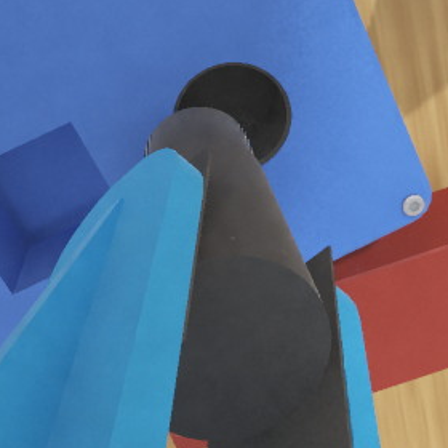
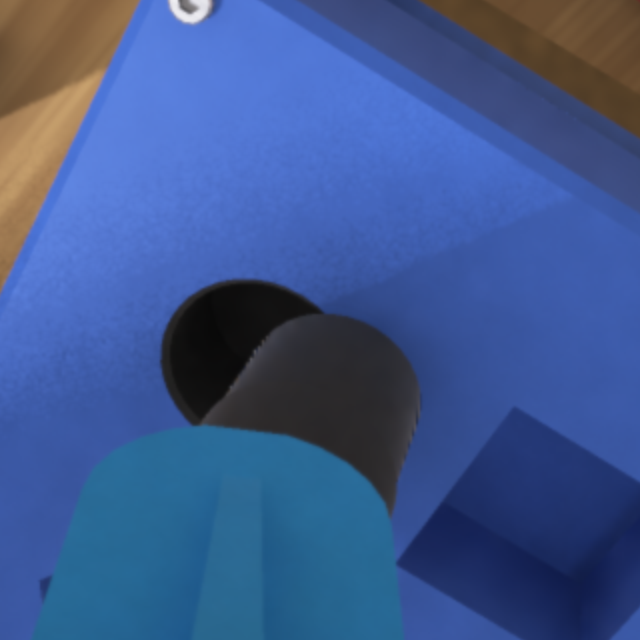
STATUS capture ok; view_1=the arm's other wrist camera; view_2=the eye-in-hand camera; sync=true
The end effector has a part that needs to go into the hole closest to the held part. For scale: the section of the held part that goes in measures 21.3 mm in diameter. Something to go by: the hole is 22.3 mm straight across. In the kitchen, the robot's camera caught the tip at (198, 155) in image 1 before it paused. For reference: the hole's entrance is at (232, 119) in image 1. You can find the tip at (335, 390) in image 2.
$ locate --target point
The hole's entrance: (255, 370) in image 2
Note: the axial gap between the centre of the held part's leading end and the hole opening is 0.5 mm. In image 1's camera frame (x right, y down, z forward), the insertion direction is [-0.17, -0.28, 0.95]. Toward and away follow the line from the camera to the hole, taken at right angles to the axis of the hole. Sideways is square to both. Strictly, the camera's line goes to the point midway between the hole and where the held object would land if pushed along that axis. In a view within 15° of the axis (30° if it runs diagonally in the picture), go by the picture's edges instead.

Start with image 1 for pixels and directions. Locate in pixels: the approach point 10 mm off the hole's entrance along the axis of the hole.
(237, 137)
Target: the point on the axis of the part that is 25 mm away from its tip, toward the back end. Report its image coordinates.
(206, 208)
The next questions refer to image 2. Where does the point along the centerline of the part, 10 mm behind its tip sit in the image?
(315, 431)
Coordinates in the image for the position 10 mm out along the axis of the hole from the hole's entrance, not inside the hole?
(232, 409)
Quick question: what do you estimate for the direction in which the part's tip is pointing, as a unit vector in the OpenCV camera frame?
[0.21, -0.40, 0.89]
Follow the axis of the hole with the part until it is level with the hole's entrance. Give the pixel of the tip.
(336, 388)
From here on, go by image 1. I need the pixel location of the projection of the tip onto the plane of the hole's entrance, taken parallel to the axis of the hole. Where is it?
(198, 154)
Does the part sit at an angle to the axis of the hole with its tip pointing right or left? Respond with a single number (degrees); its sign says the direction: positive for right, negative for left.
-1
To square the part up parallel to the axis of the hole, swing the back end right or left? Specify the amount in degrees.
1° left
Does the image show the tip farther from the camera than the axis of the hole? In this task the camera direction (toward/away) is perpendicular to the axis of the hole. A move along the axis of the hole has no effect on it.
Yes
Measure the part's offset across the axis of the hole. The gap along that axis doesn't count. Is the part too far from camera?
Yes
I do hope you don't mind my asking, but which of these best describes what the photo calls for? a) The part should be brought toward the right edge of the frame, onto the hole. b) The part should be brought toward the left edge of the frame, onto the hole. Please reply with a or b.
a
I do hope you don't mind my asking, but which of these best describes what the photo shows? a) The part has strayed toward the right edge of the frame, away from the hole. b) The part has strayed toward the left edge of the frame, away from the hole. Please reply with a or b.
b
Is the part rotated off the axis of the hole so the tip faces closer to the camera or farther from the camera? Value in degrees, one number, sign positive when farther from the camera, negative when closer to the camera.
2
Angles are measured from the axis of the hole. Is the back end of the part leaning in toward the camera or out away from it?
toward
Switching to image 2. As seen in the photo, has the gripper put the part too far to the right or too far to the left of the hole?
It has put it too far to the right.
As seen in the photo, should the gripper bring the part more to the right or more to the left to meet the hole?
It should bring it more to the left.
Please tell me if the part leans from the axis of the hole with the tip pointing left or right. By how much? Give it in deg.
2° right
